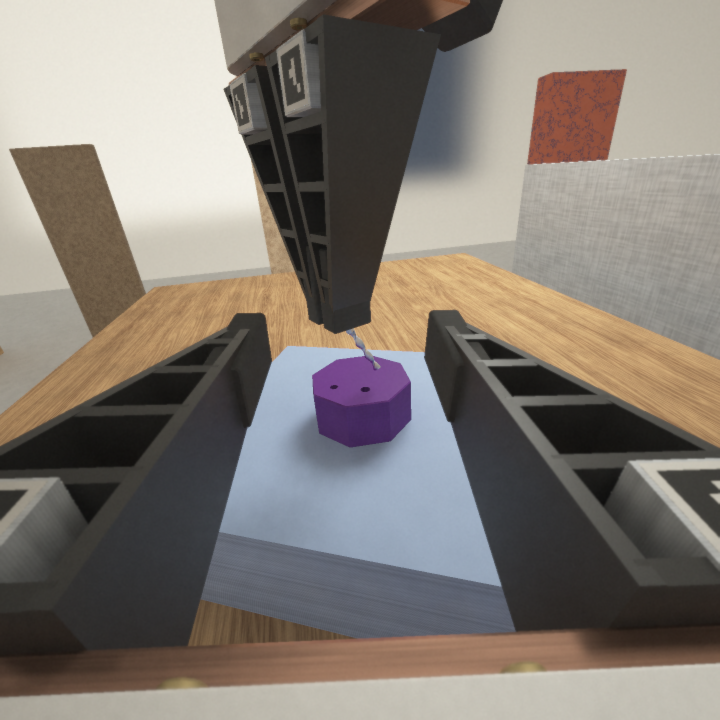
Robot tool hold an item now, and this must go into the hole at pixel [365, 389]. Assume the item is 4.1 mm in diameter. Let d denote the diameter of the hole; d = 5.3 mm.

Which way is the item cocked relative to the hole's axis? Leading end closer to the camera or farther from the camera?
Farther
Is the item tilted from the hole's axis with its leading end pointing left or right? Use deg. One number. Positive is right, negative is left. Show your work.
Leading end at (377, 368)
20 mm back along its center line: (360, 344)
If it were straight, that would be at (375, 334)
The difference has a component of 15.9 px left
At about 1.97 px/mm, that's 15.9 / 1.97 = 8.1 mm
Its rear end leans asin(8.1 / 20) = 24° that way, so its leading end points right
Final answer: 24
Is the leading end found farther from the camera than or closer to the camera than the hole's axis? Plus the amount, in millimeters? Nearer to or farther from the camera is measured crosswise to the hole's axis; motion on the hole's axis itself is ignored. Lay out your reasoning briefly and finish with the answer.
Leading end at (377, 368), hole at (365, 389)
Gap along the axis ≈ 9.4 mm
Pushed straight in, it lands at (378, 383)
Its miss has a component of 5.2 px farther from the camera
Scale that way ≈ 0.97 px/mm
Offset = 5.2 / 0.97 = 5.4 mm
Final answer: Farther, 5.4 mm
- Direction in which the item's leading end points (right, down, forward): [0.46, 0.62, 0.64]
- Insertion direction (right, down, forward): [0.07, 0.89, 0.46]
